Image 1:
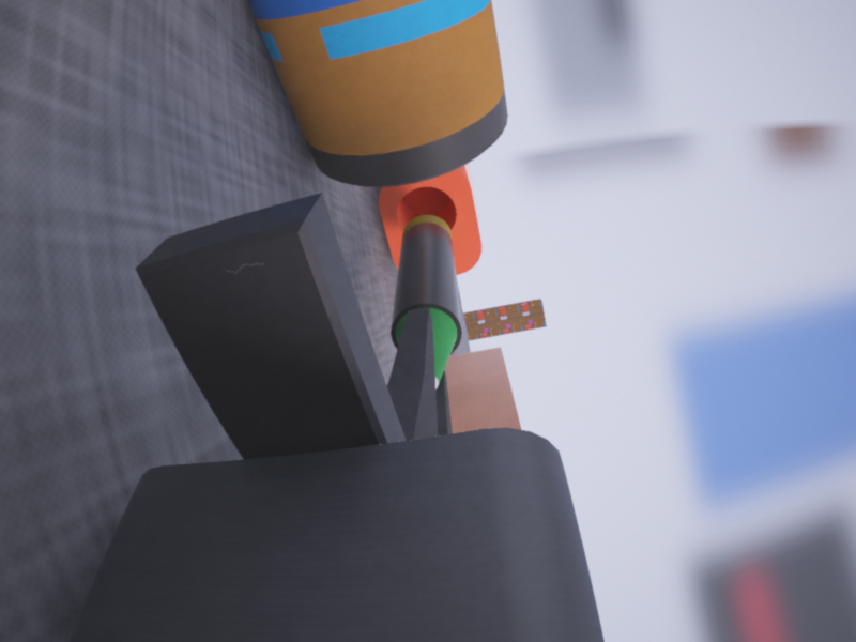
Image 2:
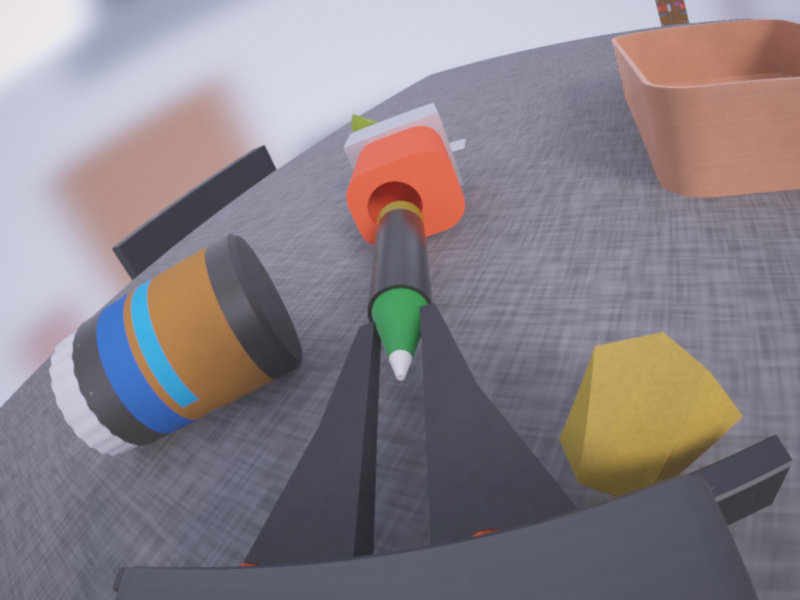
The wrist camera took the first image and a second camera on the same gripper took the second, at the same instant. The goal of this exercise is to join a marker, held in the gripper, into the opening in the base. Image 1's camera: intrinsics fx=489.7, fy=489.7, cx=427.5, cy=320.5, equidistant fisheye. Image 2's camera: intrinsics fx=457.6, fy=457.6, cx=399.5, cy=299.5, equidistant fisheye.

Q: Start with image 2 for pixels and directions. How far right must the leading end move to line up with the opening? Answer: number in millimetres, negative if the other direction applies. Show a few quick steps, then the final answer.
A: Leading end at (400, 221), opening at (395, 207)
Gap along the axis ≈ 17.4 mm
Pushed straight in, it lands at (400, 206)
Its miss has a component of 5.4 px right
Scale that way ≈ 2.31 px/mm
Offset = 5.4 / 2.31 = 2.3 mm
Answer: -2.3

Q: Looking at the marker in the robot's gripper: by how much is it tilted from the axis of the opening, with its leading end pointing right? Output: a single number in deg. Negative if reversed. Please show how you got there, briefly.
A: Leading end at (400, 221)
50 mm back along its center line: (400, 286)
If it were straight, that would be at (400, 286)
The difference has a component of 0.2 px left
At about 3.31 px/mm, that's 0.2 / 3.31 = 0.1 mm
Its back end leans asin(0.1 / 50) = 0° that way
Answer: 0
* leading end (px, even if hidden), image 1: (427, 237)
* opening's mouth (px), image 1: (426, 214)
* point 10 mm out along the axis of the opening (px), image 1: (426, 223)
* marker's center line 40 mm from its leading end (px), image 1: (426, 288)
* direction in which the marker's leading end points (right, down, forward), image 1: [0.00, -0.54, 0.84]
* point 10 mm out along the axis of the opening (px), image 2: (394, 215)
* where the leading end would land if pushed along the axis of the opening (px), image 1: (427, 220)

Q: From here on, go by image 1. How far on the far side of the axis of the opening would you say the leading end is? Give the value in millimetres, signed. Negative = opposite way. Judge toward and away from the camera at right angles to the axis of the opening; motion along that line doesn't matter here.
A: 2.4

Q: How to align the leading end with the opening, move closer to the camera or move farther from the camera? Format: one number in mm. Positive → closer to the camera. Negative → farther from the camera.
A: 2.4
